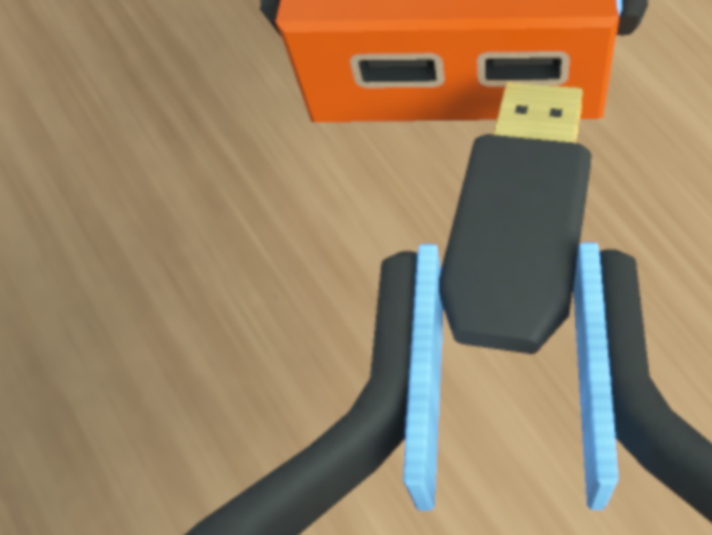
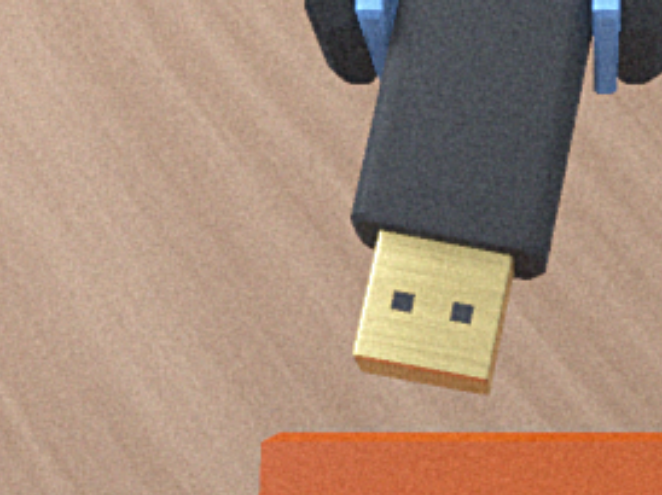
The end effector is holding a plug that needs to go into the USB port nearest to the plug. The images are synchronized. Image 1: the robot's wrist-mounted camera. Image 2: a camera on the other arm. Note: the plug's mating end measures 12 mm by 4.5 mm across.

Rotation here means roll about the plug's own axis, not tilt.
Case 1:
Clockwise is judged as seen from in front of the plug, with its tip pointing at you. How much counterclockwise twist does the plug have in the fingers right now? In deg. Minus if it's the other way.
-2
